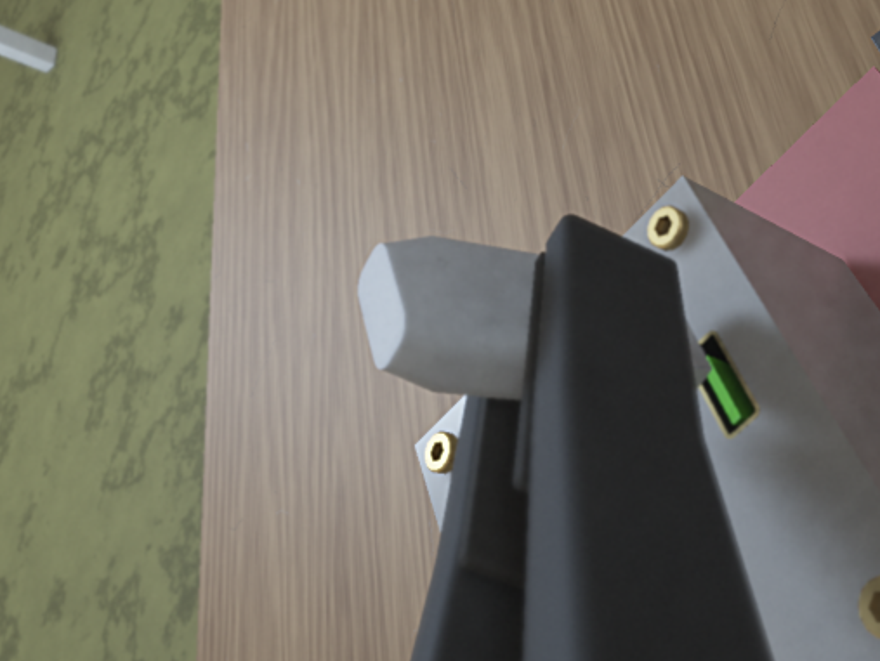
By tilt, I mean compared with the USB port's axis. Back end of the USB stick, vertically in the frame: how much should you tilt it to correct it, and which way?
10°, up

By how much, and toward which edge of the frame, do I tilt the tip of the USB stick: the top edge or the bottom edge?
10° toward the bottom edge

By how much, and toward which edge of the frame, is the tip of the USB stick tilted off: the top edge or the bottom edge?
10° toward the top edge

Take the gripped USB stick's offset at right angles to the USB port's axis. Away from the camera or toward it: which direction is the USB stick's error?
Away from the camera.

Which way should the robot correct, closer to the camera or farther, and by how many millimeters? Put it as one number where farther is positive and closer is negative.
-4.1 mm

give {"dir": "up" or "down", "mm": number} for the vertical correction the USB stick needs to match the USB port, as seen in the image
{"dir": "down", "mm": 3.0}

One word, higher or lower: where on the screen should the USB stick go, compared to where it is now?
lower

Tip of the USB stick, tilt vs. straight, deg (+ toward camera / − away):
10°

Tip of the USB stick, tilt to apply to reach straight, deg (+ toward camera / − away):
-10°
